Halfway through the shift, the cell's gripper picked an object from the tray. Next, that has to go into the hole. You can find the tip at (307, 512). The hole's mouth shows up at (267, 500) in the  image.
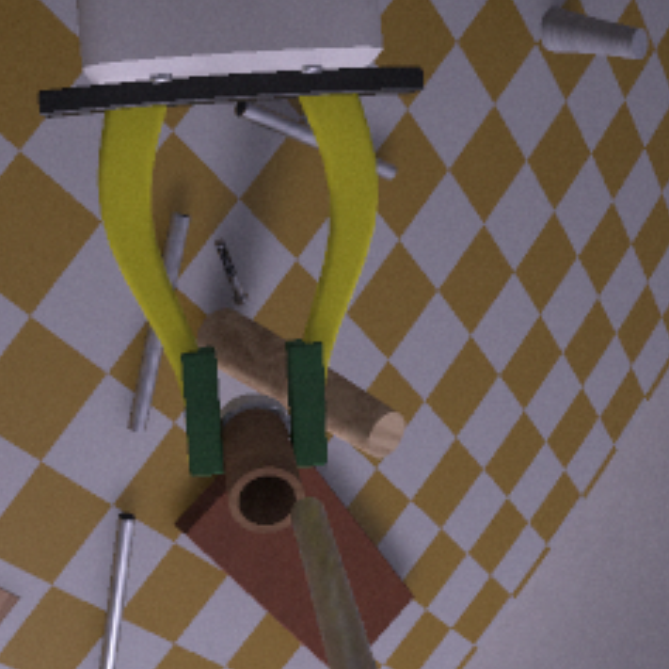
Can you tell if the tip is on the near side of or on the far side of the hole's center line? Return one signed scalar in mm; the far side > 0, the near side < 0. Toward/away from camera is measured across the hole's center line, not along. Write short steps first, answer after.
Tip at (307, 512), hole at (267, 500)
Gap along the axis ≈ 20.5 mm
Pushed straight in, it lands at (294, 465)
Its miss has a component of 28.5 px to the near side
Scale that way ≈ 3.72 px/mm
Offset = 28.5 / 3.72 = 7.7 mm
Answer: -7.7
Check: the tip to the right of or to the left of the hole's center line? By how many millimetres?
8.1 mm right
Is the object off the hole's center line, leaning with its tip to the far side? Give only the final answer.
yes
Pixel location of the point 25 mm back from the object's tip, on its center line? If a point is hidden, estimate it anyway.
(326, 575)
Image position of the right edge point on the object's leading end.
(324, 508)
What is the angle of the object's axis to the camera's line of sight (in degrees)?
29
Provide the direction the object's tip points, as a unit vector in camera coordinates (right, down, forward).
[0.02, -0.35, 0.93]
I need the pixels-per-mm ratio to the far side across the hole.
3.6
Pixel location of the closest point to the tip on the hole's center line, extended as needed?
(276, 550)
